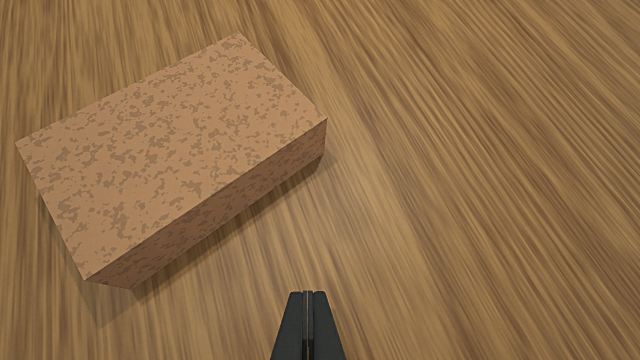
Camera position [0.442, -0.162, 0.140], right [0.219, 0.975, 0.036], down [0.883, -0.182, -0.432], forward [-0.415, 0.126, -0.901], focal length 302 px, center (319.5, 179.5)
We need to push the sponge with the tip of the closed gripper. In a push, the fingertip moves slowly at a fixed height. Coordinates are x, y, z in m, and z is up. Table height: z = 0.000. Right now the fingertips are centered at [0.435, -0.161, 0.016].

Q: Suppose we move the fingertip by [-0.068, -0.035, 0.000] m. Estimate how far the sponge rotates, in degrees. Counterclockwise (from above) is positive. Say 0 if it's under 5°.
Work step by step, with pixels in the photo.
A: The push goes from [307, 305] to [203, 167].
In the photo, it goes mostly up.
The center of mass is at [190, 148].
The push's line passes through the center of mass.
Pushing up, through the center of mass, slides it with almost no turn.
Answer: 0

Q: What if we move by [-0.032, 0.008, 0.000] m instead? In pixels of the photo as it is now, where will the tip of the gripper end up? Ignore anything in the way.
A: [309, 222]
